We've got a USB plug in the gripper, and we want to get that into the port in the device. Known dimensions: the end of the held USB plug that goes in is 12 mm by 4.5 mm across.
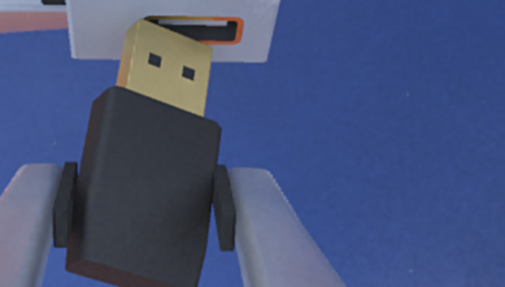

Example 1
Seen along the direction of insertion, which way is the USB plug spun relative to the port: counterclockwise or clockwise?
It's spun clockwise.
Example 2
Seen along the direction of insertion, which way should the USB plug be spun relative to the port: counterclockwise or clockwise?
It should be spun counterclockwise.
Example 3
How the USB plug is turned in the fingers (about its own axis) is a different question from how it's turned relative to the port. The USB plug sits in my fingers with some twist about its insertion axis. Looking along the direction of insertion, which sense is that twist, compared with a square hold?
Clockwise
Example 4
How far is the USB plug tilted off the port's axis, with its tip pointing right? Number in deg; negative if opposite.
7.4
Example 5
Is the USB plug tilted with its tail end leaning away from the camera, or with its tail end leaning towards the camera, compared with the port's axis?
Away
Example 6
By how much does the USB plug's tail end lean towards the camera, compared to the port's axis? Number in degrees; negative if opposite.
-2.4
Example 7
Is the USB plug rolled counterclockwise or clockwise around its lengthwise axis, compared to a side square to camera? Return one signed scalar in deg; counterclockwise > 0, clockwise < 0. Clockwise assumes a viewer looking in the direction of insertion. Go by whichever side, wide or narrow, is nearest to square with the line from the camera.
-22.9
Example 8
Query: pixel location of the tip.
(169, 38)
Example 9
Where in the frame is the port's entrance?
(192, 30)
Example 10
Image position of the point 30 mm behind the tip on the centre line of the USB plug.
(138, 235)
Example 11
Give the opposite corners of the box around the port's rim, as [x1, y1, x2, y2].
[147, 18, 238, 41]
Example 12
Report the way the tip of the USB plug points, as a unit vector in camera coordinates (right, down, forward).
[0.15, -0.90, 0.41]
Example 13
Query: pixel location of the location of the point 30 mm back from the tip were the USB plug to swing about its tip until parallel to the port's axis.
(168, 233)
